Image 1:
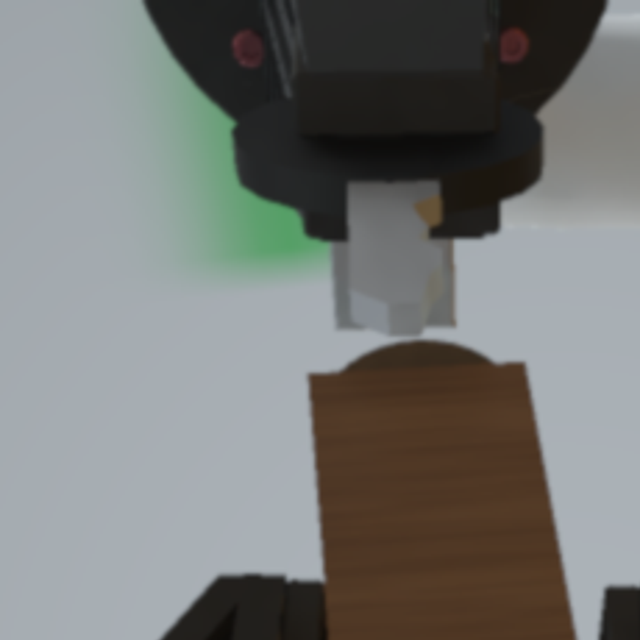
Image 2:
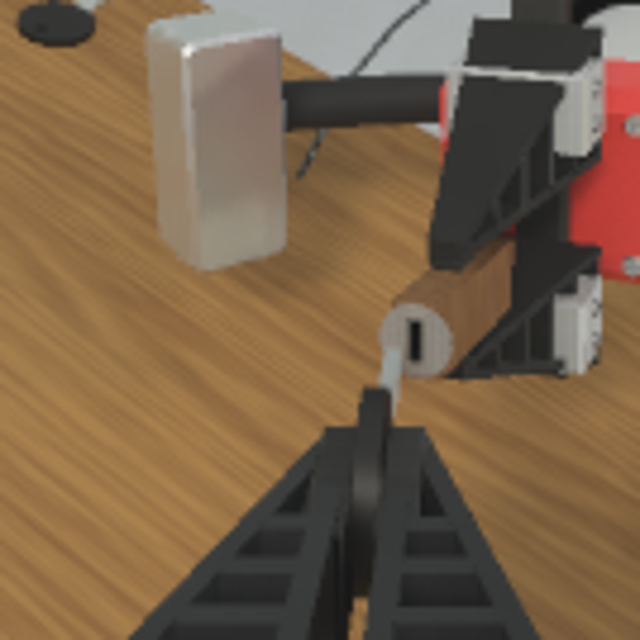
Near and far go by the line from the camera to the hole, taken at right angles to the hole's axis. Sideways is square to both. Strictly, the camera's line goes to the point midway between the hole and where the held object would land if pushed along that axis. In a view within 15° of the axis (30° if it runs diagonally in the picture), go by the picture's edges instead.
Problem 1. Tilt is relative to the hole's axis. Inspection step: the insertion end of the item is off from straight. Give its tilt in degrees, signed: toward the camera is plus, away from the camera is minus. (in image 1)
19°
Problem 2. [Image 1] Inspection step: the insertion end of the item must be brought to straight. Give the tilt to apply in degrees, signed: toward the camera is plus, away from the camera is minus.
-19°
